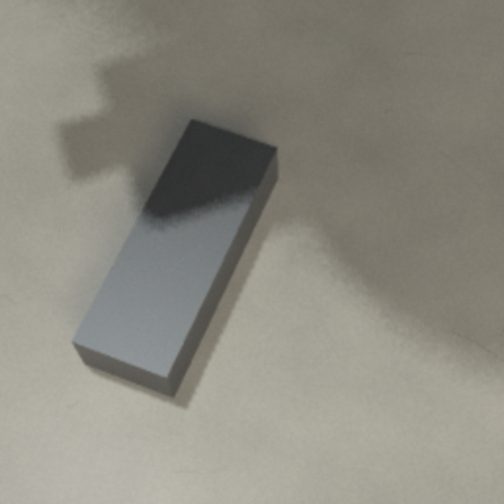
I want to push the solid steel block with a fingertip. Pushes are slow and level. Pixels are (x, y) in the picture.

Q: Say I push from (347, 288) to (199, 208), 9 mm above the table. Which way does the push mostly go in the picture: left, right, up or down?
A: left

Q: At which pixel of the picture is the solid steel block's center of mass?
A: (182, 253)

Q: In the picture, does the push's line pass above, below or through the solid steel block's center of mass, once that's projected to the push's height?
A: Above it

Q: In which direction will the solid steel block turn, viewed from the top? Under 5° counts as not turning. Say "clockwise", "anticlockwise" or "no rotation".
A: anticlockwise
